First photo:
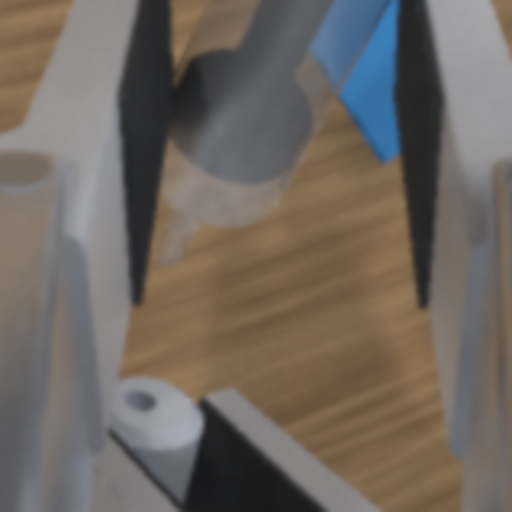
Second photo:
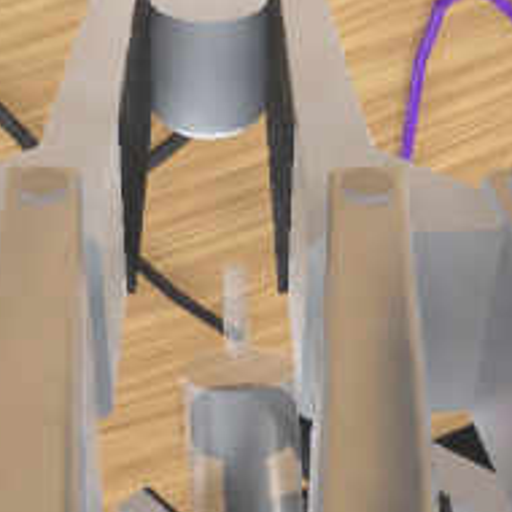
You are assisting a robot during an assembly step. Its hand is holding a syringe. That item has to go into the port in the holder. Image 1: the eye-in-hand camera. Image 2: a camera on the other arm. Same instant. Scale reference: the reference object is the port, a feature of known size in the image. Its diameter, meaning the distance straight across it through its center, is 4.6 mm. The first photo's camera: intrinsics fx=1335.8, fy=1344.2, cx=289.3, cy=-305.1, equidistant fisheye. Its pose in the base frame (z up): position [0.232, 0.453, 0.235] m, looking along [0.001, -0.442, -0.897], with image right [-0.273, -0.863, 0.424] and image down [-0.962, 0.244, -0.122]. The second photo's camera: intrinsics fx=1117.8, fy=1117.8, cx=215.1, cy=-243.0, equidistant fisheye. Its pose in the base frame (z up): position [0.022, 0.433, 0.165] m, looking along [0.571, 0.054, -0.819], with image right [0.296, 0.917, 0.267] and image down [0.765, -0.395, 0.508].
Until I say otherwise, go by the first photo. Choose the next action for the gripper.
Swing the syringe's back end 10 deg left and 17 deg to the far side, pivoting on its tip. Move the syringe 1 mm right and 3 mm to the far side. Then slide it straight in.
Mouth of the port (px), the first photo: (140, 400)
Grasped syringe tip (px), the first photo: (165, 257)
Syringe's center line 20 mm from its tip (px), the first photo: (218, 155)
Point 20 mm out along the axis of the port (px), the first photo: (166, 284)
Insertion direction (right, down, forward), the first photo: [-0.22, 0.97, 0.12]
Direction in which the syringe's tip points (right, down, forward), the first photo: [-0.37, 0.84, 0.39]
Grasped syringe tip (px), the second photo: (234, 265)
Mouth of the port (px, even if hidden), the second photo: (214, 112)
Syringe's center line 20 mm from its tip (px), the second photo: (240, 382)
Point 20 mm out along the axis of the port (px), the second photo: (214, 225)
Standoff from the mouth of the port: 26 mm
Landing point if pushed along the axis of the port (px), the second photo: (235, 119)
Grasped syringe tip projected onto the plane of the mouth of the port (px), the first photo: (130, 413)
